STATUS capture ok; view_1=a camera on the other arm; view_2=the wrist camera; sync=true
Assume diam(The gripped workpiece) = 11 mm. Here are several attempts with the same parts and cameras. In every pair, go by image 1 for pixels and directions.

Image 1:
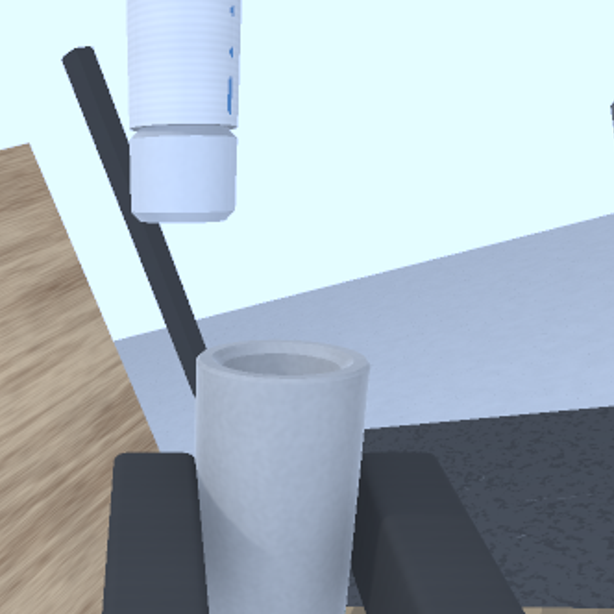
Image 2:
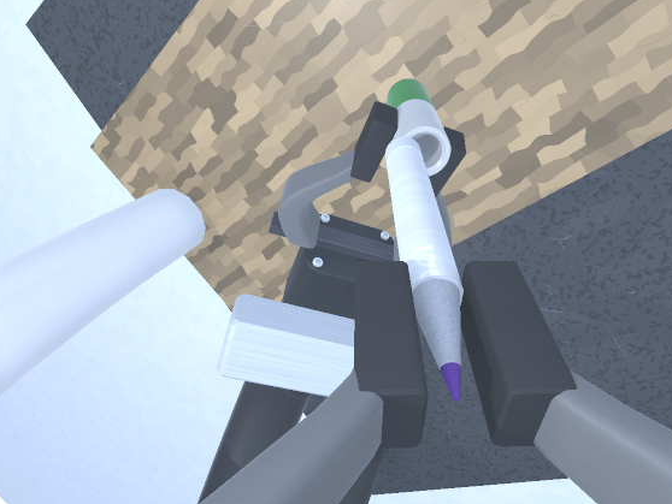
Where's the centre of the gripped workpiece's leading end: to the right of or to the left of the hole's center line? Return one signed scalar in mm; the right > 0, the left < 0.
-11

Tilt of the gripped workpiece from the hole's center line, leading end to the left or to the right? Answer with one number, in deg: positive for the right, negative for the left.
0

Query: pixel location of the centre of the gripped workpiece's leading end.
(182,220)

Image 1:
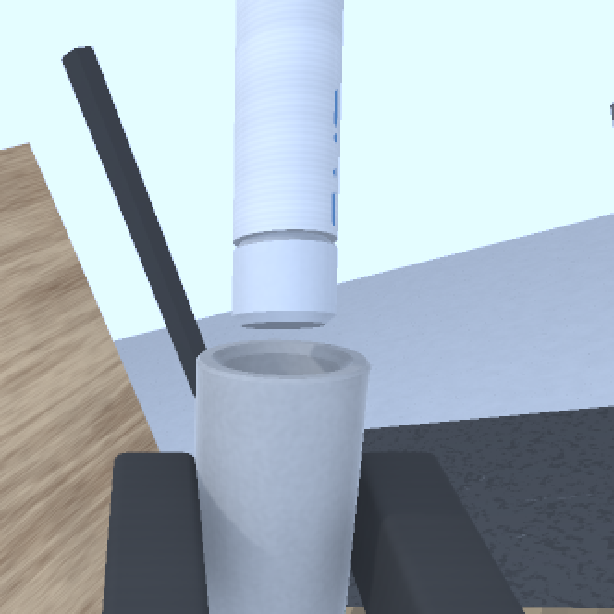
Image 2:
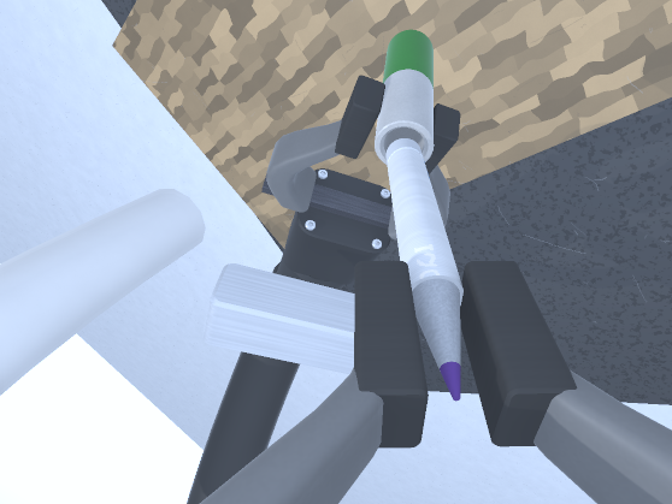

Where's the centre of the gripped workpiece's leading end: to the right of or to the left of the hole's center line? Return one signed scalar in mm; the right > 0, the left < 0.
0

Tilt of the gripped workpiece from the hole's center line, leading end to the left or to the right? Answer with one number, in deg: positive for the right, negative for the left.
2

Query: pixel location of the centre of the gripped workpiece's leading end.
(283,325)
